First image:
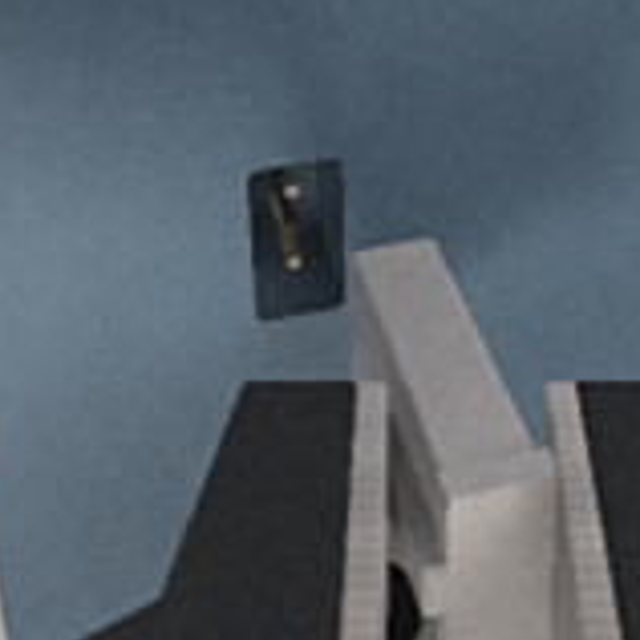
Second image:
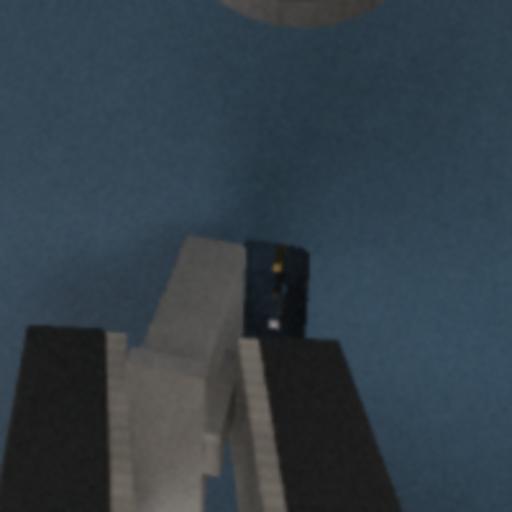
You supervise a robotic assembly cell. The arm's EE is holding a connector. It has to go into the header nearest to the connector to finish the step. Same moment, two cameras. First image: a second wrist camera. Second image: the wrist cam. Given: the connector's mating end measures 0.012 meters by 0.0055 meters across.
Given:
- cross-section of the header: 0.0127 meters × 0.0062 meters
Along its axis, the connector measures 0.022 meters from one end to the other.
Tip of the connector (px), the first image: x=392, y=317
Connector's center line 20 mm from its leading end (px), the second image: x=167, y=433
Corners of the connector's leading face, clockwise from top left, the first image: x=347, y=250, x=433, y=234, x=433, y=380, x=352, y=397
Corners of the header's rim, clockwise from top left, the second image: x=243, y=237, x=310, y=249, x=304, y=370, x=237, y=357
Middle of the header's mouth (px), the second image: x=273, y=304
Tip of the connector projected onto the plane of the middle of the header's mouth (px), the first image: x=371, y=262
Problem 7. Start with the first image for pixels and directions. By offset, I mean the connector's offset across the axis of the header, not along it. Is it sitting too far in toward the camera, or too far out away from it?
Too far out away from it
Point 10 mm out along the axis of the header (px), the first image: x=333, y=348
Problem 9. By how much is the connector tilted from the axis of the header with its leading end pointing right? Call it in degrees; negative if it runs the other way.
-1
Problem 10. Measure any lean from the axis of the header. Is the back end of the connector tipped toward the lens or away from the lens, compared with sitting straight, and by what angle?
Toward the lens, 2°
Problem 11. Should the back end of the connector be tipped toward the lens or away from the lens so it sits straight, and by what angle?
Away from the lens, 2°
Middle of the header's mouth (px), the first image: x=298, y=242
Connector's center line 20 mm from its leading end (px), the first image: x=493, y=557
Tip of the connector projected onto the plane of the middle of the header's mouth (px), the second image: x=223, y=268
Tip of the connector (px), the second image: x=213, y=296
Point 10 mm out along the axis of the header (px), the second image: x=259, y=362
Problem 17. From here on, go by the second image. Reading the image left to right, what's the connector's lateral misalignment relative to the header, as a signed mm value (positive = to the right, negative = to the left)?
-5.3 mm
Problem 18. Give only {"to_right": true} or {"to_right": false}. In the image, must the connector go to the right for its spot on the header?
{"to_right": true}
